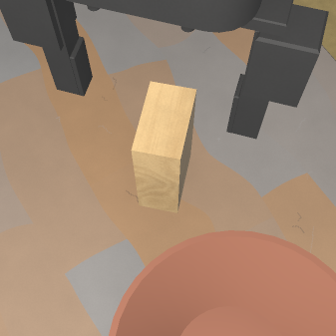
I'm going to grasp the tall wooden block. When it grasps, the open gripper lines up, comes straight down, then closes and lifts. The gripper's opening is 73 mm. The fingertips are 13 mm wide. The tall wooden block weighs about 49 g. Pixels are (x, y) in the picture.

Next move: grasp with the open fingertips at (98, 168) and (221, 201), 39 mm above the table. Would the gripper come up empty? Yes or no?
No
